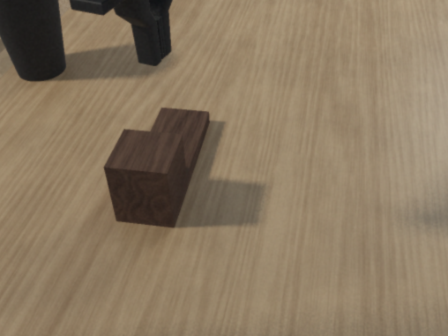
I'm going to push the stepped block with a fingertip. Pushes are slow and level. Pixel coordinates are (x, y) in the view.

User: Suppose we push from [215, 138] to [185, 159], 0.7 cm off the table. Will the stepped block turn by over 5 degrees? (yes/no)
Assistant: yes
